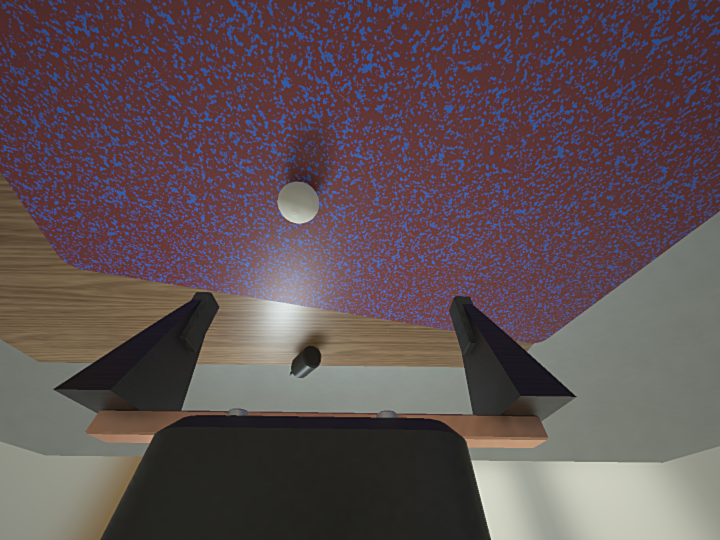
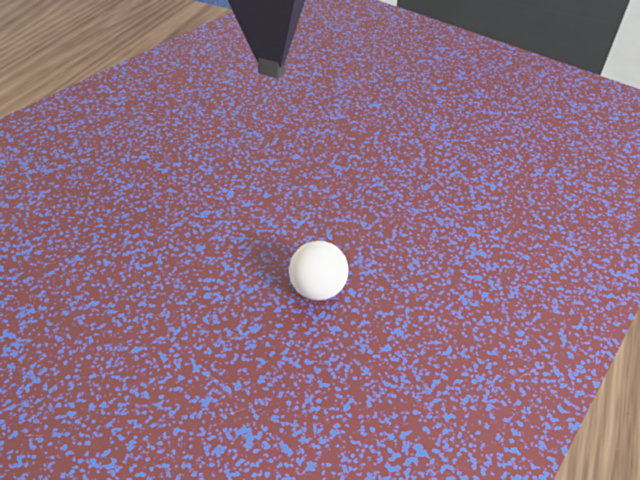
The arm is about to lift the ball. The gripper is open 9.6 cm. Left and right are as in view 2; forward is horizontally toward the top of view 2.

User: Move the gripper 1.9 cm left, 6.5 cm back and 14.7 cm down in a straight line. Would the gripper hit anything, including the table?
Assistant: Yes
